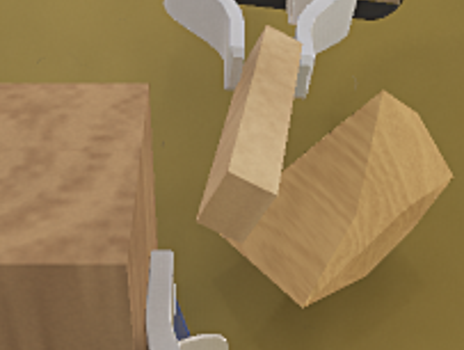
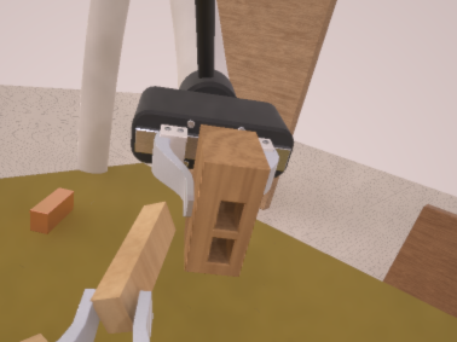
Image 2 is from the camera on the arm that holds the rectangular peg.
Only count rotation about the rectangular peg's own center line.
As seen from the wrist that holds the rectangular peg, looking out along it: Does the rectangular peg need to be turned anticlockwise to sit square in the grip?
no
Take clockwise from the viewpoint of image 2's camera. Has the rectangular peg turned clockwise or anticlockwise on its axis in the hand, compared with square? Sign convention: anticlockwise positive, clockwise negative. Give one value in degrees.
18
